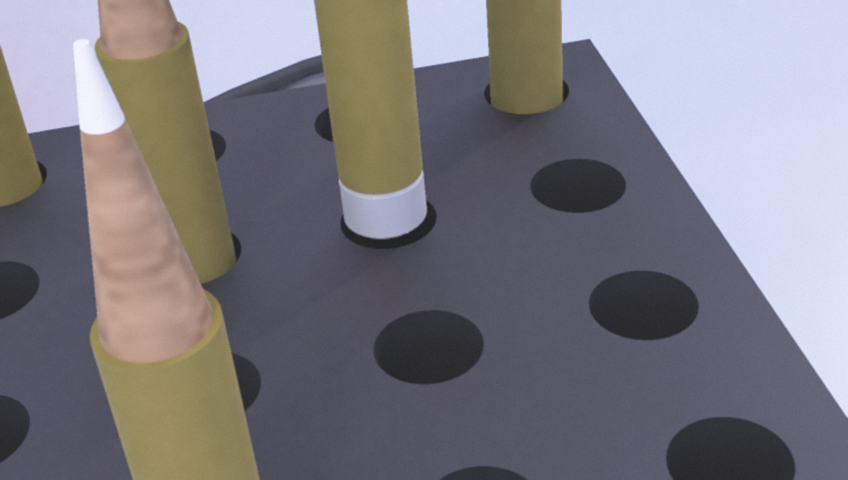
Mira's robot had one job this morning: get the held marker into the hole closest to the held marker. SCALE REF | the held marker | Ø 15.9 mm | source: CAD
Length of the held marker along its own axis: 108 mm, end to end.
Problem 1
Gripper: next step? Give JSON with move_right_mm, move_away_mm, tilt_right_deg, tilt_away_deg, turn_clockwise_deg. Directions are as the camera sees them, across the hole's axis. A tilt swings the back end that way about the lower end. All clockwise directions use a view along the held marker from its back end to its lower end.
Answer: {"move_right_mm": 0.5, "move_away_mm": 0.7, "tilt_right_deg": 0, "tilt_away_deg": 0, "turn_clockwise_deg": 0}
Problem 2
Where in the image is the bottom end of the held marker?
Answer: (385, 217)
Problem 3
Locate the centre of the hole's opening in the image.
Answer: (388, 219)
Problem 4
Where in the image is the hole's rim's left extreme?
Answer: (340, 225)
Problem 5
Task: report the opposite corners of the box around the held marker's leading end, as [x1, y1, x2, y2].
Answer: [350, 196, 421, 238]
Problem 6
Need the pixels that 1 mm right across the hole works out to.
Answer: 5.2
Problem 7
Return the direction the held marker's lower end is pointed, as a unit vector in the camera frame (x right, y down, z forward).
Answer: [0.08, 0.80, 0.60]
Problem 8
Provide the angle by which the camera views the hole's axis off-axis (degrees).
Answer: 54°
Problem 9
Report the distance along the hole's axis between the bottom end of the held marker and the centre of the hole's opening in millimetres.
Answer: 1 mm
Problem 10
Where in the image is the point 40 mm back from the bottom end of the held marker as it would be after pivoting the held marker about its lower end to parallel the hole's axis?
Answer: (364, 30)
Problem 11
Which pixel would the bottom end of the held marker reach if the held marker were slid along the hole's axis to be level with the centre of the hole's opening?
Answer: (386, 222)
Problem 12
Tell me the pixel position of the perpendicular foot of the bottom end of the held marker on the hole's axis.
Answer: (387, 214)
